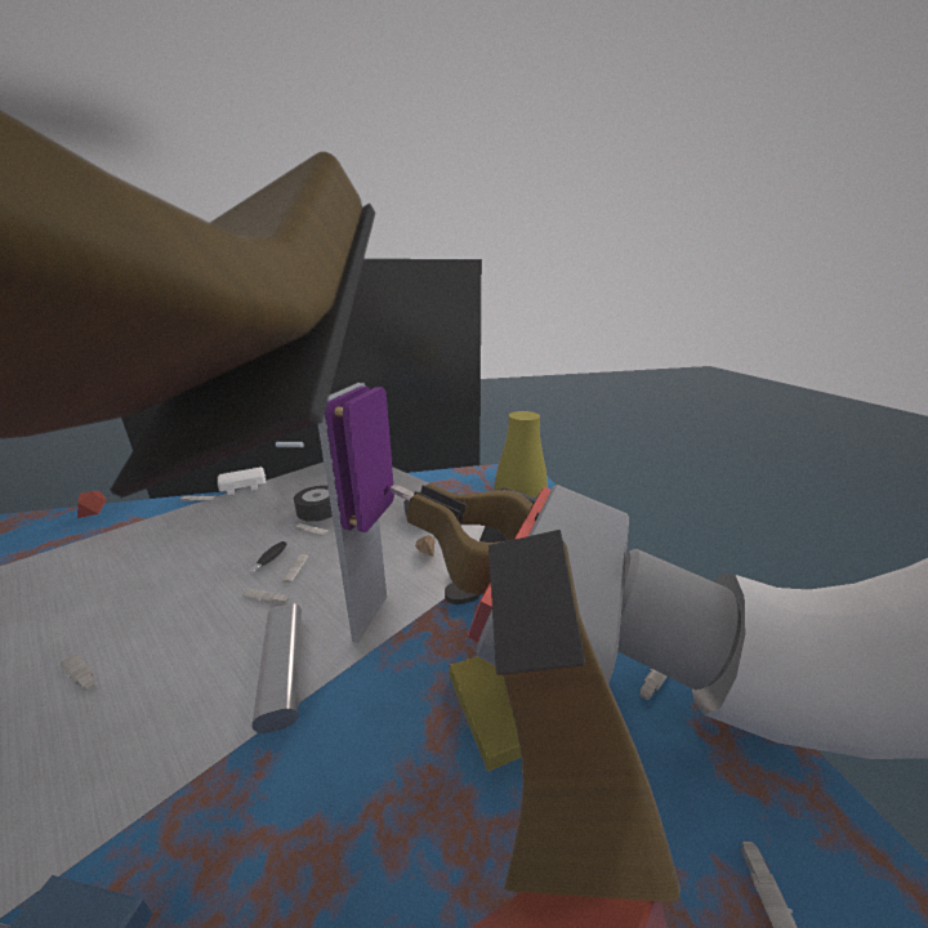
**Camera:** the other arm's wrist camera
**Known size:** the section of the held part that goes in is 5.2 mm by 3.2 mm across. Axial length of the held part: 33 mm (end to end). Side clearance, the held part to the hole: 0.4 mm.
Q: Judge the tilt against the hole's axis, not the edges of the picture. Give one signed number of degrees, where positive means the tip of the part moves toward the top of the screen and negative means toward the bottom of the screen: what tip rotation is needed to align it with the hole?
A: -17

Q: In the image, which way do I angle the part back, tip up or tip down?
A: Tip down

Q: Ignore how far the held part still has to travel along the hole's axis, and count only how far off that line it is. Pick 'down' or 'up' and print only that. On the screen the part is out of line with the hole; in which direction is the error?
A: up
